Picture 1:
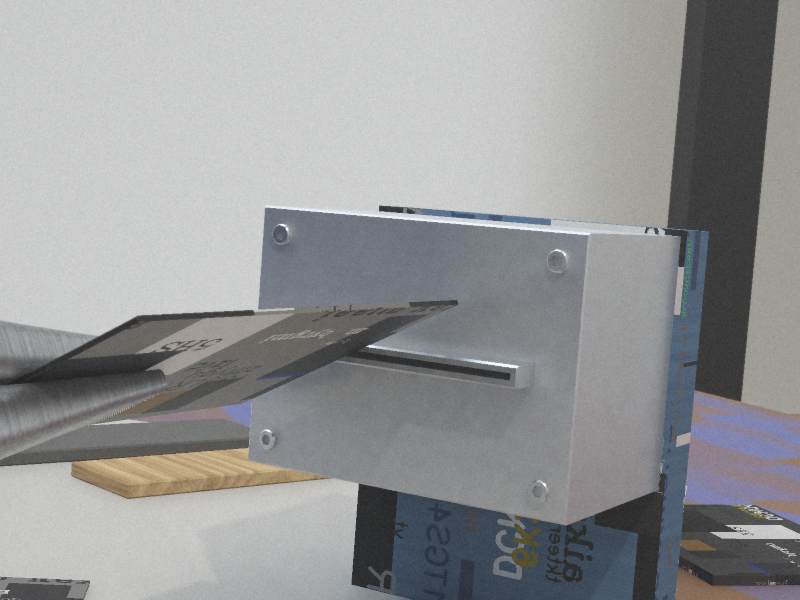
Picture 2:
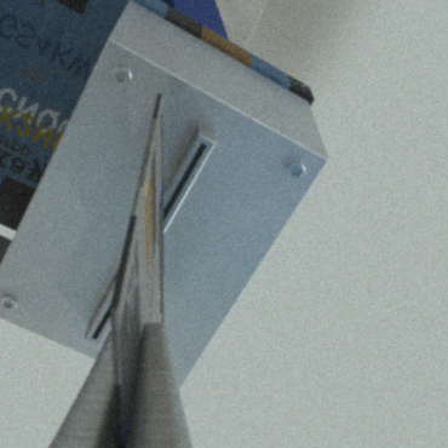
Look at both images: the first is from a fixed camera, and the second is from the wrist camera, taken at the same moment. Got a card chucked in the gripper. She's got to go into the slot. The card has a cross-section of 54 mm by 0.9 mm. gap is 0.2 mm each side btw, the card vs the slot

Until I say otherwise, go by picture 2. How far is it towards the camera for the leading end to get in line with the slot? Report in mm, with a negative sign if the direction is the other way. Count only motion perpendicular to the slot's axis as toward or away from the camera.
-7.9
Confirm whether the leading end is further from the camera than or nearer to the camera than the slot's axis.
Nearer
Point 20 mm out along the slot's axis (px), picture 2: (138, 291)
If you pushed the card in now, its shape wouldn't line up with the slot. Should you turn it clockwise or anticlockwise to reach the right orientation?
Turn it clockwise.
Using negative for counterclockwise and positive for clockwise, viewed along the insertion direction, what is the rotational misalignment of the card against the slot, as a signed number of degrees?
-28°
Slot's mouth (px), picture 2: (145, 247)
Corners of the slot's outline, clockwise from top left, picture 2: (199, 146), (204, 149), (98, 337), (93, 334)
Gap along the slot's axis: 0.2 mm
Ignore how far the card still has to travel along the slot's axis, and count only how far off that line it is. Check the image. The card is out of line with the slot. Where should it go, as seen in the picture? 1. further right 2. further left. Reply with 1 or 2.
2
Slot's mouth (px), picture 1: (381, 358)
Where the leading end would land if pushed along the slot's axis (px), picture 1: (345, 354)
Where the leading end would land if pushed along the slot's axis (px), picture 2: (161, 217)
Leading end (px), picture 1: (344, 354)
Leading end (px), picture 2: (161, 217)
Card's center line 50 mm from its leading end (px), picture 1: (173, 371)
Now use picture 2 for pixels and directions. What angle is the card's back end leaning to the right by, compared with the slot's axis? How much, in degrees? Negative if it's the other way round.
0
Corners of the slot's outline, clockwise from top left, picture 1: (270, 338), (505, 372), (504, 379), (270, 345)
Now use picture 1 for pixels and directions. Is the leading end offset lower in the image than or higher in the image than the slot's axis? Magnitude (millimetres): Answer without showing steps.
Higher, 1.5 mm
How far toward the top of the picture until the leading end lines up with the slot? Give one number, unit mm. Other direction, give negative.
-1.5
